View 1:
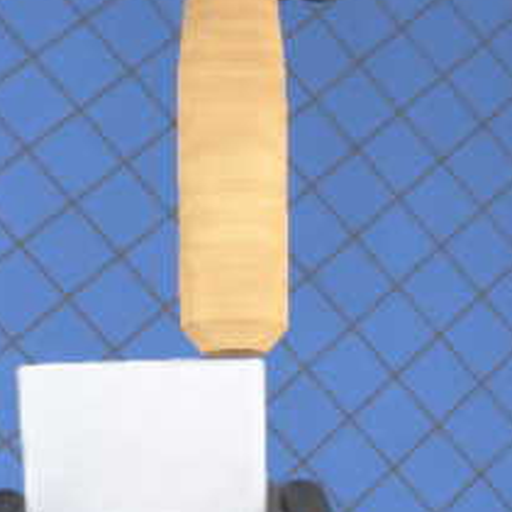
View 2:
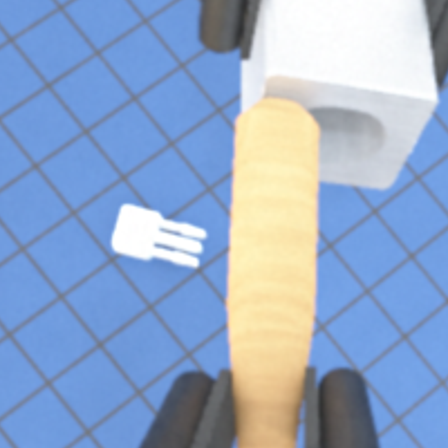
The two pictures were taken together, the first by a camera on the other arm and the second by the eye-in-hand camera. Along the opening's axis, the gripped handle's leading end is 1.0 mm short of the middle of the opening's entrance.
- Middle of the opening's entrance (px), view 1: (146, 361)
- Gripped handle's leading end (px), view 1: (234, 353)
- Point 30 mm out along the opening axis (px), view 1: (138, 169)
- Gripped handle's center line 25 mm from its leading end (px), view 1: (232, 192)
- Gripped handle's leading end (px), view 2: (278, 109)
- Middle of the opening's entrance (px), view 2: (335, 137)
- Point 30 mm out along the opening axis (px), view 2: (343, 256)
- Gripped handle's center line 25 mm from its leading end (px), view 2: (274, 223)
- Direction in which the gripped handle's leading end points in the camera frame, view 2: [0.01, -0.98, 0.22]
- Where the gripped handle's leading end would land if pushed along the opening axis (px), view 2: (278, 105)
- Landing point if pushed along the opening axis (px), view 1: (234, 359)

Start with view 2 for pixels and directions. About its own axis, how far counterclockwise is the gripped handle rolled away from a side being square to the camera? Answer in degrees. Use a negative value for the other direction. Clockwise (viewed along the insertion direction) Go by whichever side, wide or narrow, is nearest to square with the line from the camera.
-9.3

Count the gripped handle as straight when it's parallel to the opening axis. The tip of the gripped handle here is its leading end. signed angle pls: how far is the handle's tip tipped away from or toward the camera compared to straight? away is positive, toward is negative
-9.0°

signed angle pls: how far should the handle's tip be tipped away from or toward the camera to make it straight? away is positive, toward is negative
+9.0°

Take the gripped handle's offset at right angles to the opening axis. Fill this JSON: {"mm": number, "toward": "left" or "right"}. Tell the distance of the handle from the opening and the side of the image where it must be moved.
{"mm": 11.8, "toward": "right"}

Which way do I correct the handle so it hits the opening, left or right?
right

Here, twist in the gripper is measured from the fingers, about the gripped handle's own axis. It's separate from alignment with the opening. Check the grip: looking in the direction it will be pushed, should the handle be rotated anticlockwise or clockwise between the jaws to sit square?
It should be rotated anticlockwise between the jaws.

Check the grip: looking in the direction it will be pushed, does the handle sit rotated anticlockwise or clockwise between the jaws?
It sits rotated clockwise between the jaws.

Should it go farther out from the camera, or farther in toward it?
Farther out from the camera, 10.4 mm.

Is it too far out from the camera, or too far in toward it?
Too far in toward the camera, 10.4 mm.
